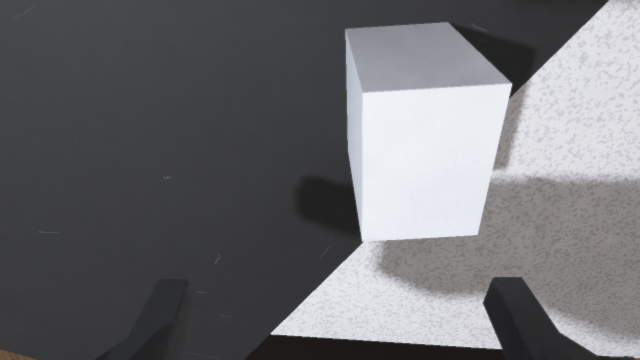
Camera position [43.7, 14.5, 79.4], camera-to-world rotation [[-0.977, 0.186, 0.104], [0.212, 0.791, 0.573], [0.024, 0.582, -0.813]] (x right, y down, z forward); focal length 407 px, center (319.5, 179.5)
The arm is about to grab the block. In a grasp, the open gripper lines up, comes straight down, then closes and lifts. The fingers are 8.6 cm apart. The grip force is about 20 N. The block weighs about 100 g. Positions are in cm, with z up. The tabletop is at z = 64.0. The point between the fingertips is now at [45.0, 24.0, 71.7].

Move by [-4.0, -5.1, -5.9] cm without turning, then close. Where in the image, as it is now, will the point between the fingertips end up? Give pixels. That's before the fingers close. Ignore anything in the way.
[422, 28]

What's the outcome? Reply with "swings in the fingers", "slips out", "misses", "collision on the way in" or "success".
success

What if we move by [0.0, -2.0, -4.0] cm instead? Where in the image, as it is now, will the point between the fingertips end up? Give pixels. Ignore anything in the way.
[322, 160]

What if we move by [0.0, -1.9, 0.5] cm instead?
[329, 260]

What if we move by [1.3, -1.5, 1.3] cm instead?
[284, 306]

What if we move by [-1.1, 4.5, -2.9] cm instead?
[382, 300]
